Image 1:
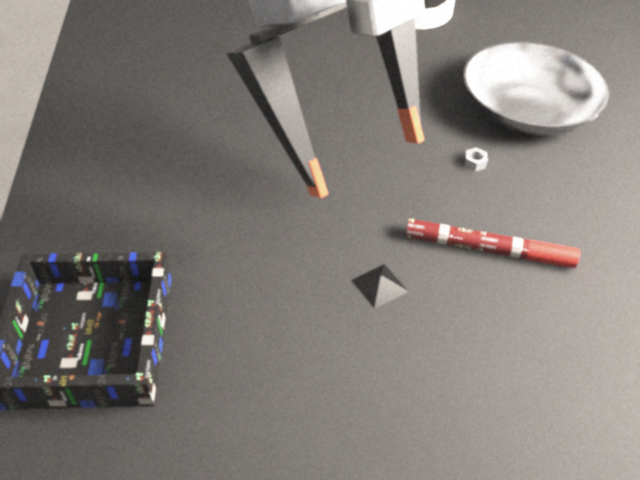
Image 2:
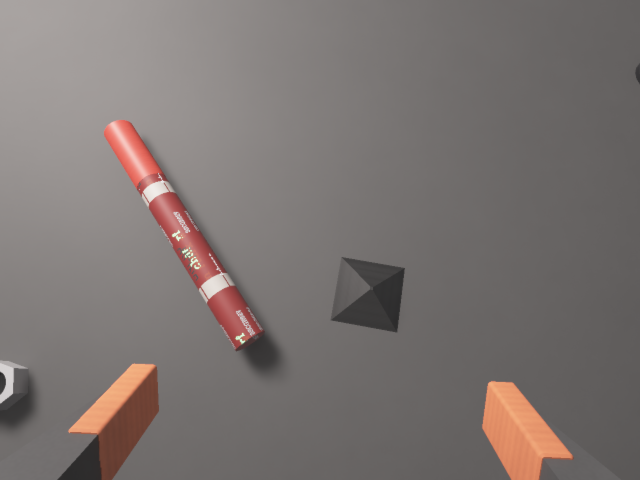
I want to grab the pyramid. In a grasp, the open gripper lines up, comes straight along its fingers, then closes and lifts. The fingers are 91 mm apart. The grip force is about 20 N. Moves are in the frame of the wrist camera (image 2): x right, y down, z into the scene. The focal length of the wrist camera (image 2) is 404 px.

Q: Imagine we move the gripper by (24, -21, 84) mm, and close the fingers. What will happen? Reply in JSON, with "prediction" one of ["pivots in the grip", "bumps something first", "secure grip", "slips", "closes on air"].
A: {"prediction": "slips"}

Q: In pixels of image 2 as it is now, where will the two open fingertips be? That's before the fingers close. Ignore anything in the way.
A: (276, 282) and (463, 291)

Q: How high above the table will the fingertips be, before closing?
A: 9 mm

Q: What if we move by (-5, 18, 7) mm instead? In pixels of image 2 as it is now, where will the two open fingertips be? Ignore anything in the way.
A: (151, 440) and (458, 456)

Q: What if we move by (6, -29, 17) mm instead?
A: (197, 278) and (480, 291)

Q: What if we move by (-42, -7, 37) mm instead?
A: (84, 334) and (328, 345)
